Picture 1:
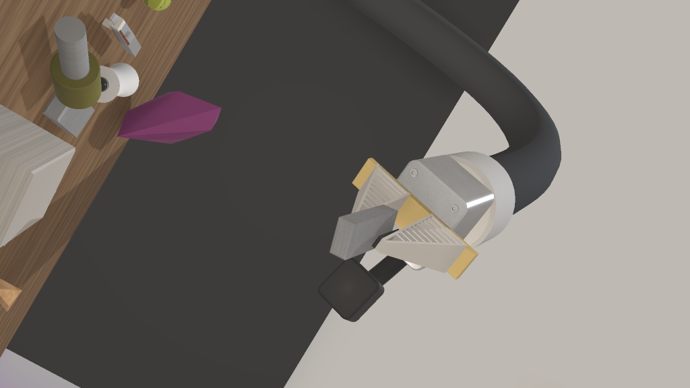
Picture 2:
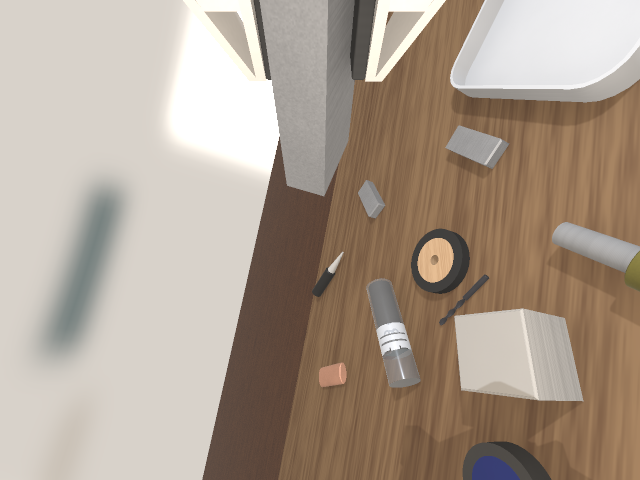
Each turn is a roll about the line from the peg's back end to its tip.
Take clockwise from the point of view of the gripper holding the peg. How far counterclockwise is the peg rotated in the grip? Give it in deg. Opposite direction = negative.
-20
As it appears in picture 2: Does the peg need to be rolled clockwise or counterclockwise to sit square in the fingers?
counterclockwise
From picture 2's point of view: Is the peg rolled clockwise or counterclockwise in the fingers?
clockwise
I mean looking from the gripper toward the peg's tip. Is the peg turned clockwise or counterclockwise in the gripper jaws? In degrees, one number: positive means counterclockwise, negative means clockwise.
-20
